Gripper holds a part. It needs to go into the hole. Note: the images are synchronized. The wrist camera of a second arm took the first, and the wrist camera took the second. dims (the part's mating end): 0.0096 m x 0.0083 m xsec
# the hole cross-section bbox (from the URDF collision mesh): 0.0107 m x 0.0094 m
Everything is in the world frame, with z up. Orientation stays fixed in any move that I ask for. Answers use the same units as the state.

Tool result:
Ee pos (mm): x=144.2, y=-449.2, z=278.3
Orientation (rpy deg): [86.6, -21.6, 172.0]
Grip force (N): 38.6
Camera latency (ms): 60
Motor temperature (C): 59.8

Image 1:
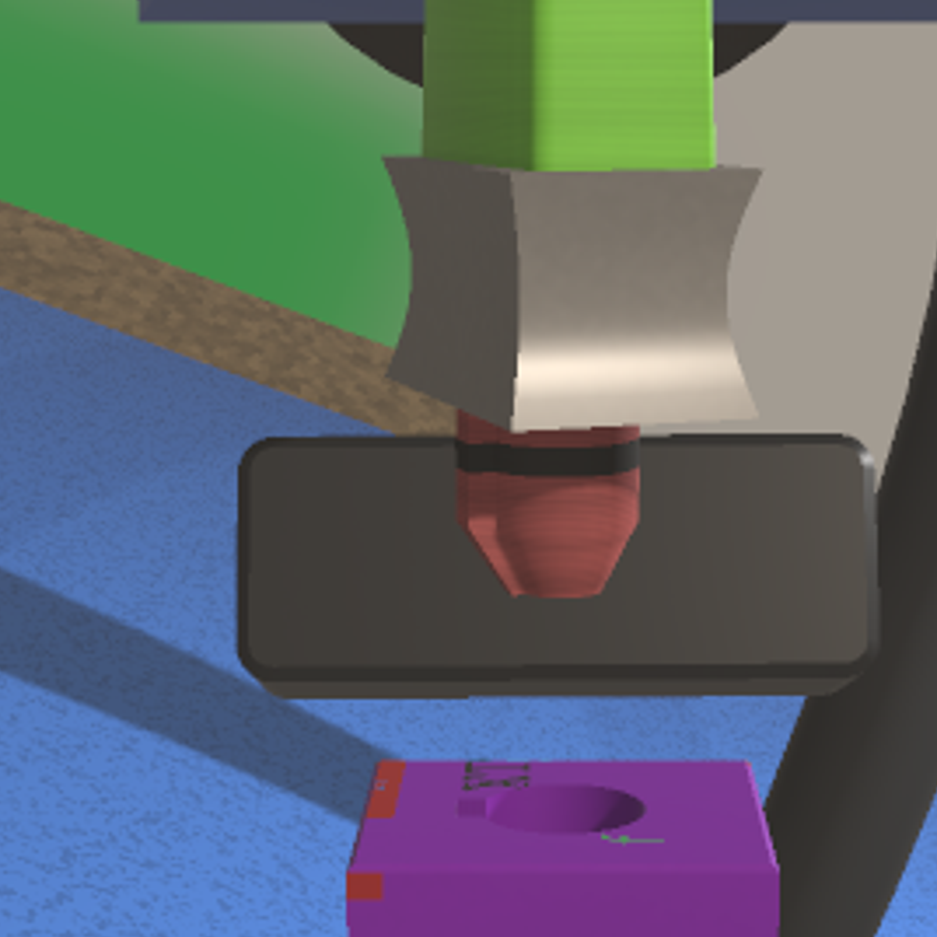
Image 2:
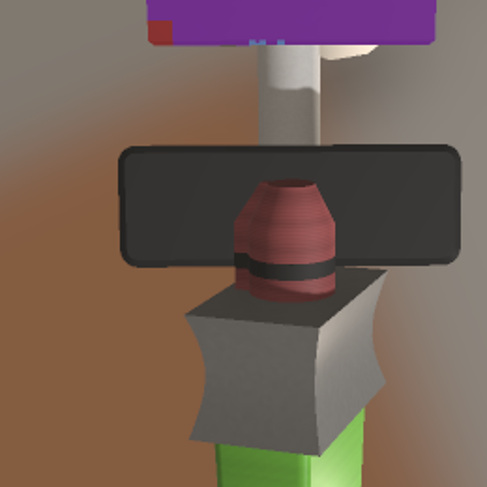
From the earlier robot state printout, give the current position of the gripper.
x=144.2, y=-449.2, z=278.3
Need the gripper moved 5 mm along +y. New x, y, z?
x=144.2, y=-444.2, z=278.3
